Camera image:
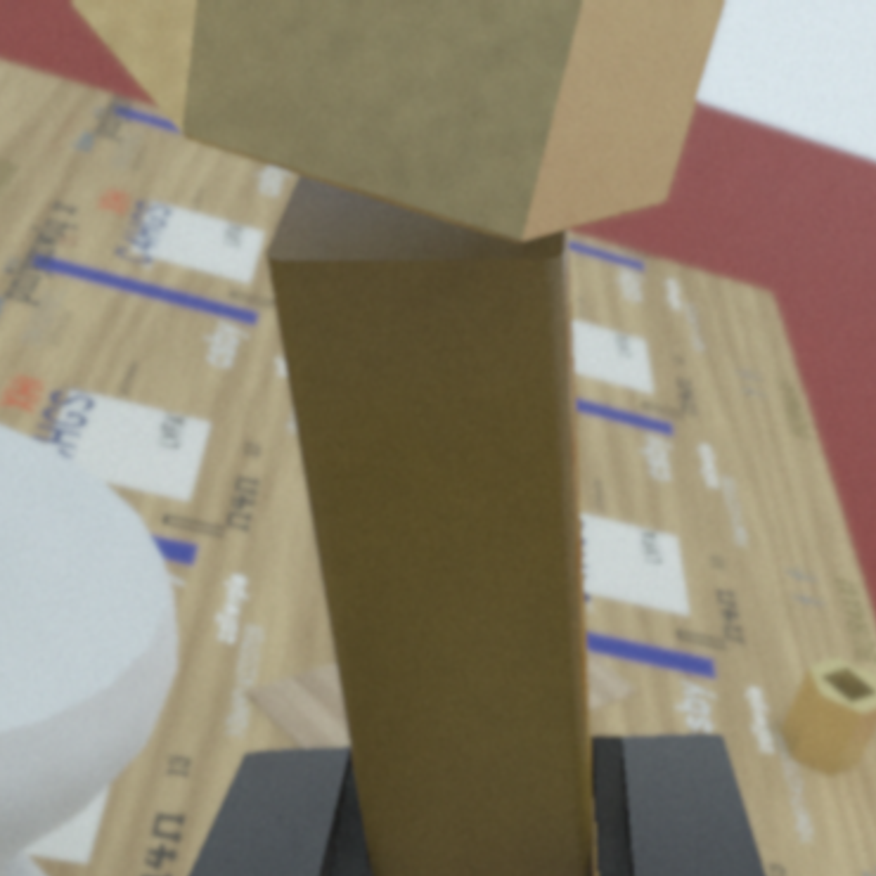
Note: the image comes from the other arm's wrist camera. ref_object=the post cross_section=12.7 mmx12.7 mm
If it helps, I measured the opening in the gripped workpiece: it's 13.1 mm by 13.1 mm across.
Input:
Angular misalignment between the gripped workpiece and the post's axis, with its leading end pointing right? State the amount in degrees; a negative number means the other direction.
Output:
-18
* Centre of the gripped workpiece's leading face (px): (383, 113)
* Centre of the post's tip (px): (425, 209)
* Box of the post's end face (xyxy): [261, 165, 566, 260]
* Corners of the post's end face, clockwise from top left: (303, 165), (566, 165), (564, 259), (261, 260)
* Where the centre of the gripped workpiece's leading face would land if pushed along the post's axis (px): (393, 207)
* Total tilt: 18°
